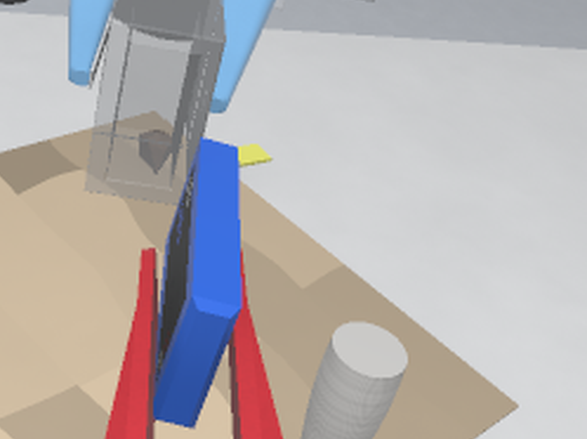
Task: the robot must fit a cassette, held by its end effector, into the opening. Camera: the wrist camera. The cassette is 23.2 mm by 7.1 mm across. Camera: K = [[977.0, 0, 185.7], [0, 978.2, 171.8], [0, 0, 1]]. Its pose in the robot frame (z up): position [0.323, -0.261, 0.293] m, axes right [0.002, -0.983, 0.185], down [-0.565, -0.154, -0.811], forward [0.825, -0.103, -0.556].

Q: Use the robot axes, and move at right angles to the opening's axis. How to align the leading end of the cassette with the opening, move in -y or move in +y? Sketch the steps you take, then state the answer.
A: Move right ≈ -9.3 mm, along [0.00, -0.99, 0.17]
Move away from the camera ≈ -12.4 mm, along [-0.02, -0.17, -0.99]
y: -9.3 × -0.99 + -12.4 × -0.17 = 11.3 mm
So: +y

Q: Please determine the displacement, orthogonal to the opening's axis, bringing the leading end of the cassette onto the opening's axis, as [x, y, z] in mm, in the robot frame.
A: [0.2, 11.3, 10.6]

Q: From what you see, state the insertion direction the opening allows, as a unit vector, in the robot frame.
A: [1.00, 0.00, -0.02]

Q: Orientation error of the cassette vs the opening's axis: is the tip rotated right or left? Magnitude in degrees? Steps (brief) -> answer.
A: Tip at (201,192)
50 mm back along its center line: (192,369)
If it were straight, that would be at (206,389)
The difference has a component of 14.4 px left
At about 7.04 px/mm, that's 14.4 / 7.04 = 2.0 mm
Its tail end leans asin(2.0 / 50) = 2° that way, so its tip points right
So: right, 2 degrees

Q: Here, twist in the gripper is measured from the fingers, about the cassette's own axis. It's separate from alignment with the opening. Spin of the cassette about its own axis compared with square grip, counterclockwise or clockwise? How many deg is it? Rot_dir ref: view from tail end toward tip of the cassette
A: clockwise, 17 degrees

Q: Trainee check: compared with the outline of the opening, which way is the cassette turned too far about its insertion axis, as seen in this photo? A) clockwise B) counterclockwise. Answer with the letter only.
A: A

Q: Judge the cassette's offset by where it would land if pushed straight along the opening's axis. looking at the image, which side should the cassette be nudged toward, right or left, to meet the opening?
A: left

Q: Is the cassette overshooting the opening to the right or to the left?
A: right

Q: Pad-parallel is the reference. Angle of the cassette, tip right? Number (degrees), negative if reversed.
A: 2

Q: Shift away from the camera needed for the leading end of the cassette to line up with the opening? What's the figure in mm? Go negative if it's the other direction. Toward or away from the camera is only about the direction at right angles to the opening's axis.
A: -12.4

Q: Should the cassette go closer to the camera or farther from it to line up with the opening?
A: Closer

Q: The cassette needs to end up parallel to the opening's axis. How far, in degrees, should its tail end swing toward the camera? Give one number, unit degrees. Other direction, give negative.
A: -4

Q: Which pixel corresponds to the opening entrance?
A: (151,120)

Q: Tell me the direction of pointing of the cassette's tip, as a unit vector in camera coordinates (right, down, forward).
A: [0.04, -0.48, 0.88]

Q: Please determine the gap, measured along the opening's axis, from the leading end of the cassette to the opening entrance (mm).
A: 4.9 mm

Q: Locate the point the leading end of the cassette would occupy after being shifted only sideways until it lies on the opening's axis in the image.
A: (150,134)

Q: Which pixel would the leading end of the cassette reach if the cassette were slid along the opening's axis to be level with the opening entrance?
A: (200,177)
